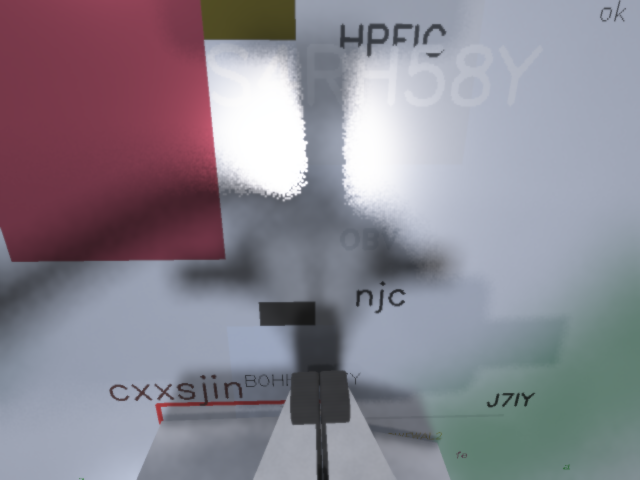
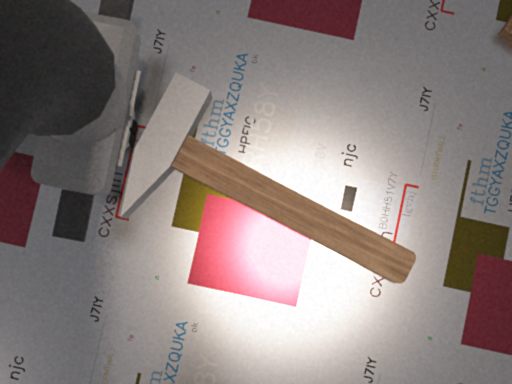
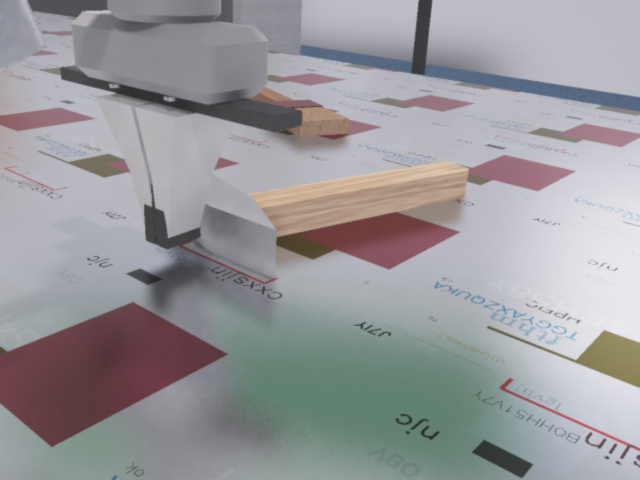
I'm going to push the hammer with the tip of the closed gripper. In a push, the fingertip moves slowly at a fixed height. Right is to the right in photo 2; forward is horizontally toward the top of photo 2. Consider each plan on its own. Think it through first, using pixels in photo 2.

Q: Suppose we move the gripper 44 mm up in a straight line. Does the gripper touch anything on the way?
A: Path of the gripper's tip: (118, 131) to (103, 118)
Height above the table: 8 mm to 52 mm
Nothing is in the way.
Answer: No

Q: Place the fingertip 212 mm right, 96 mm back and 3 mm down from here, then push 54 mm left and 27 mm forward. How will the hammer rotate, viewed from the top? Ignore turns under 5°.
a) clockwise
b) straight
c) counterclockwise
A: Center of mass: (179, 145)
Path: (480, 295) to (387, 249)
The line of the push goes through the center of mass.
That leaves almost no lever to turn it.
Answer: b

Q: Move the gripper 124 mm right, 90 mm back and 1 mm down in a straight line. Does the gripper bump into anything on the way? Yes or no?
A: Path of the gripper's tip: (118, 131) to (330, 286)
Height above the table: 8 mm to 7 mm
After 4 mm, a finger hits the hammer at (134, 152).
Answer: Yes
